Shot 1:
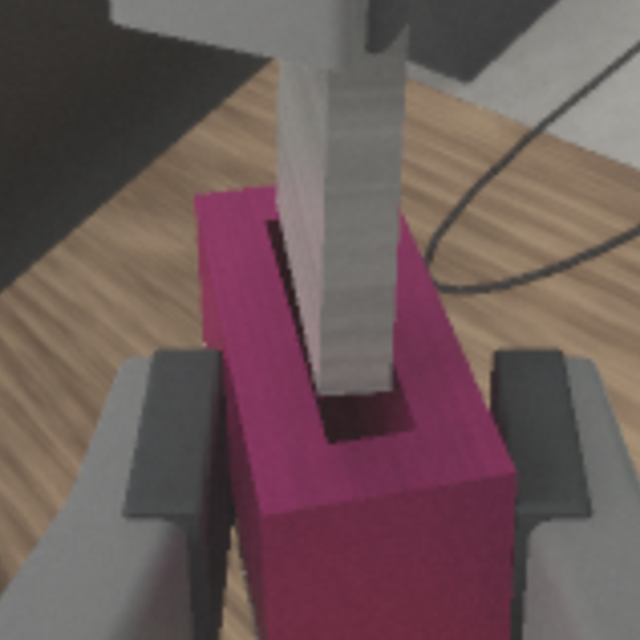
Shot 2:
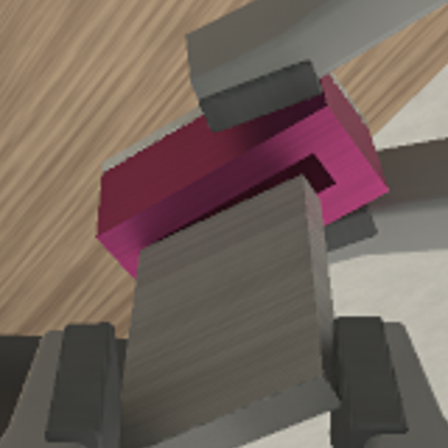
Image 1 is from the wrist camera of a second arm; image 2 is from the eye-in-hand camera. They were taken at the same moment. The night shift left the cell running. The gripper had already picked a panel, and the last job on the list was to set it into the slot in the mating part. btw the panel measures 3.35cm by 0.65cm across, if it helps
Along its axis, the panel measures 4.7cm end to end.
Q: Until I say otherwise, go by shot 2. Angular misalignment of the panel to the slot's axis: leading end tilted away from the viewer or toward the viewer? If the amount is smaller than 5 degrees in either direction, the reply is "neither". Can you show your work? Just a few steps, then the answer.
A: If it were straight, the panel would be seen about 38° from end-on
It's seen about 37° from end-on
Its rear end leans 38 - 37 = 1° toward the viewer, so its leading end points away from the viewer
=> neither
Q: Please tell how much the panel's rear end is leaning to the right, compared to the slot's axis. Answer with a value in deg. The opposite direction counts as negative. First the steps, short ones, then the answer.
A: Leading end at [228, 225]
30 mm back along its center line: [227, 345]
If it were straight, that would be at [239, 349]
The difference has a component of 12.0 px to the left
At about 6.56 px/mm, that's 12.0 / 6.56 = 1.8 mm
Its rear end leans asin(1.8 / 30) = 3° that way, so its leading end points to the right
=> -3
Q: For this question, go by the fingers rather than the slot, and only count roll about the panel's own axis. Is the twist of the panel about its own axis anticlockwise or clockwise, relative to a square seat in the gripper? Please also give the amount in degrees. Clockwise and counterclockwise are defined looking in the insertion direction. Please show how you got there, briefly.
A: Across its leading end, its midline runs from [149, 262] to [311, 186]
Square in the fingers, that would run from [135, 226] to [322, 224]
So it's rolled about 29° anticlockwise
=> 29 degrees anticlockwise
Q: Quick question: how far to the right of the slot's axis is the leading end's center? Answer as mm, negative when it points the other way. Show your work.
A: Leading end at [228, 225], slot at [241, 214]
Gap along the axis ≈ 1.0 mm
Pushed straight in, it lands at [228, 221]
Its miss has a component of 13.7 px to the left
Scale that way ≈ 5.58 px/mm
Offset = 13.7 / 5.58 = 2.5 mm
=> -2.5
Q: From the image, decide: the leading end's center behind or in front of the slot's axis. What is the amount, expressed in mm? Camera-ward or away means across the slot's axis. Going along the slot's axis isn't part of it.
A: 1.3 mm behind
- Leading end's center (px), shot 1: [327, 288]
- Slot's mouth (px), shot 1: [333, 314]
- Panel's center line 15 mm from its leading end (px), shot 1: [331, 152]
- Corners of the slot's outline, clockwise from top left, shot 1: [264, 220], [337, 211], [417, 430], [327, 444]
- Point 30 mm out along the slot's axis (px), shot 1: [327, 36]
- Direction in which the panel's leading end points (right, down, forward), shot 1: [-0.04, 0.94, 0.34]
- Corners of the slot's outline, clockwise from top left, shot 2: [148, 244], [313, 152], [336, 183], [173, 272]
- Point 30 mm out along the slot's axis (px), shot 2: [254, 336]
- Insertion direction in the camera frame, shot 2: [-0.04, -0.46, 0.89]
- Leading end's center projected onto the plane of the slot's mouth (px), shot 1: [327, 297]
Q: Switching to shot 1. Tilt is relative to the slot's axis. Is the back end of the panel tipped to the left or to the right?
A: right
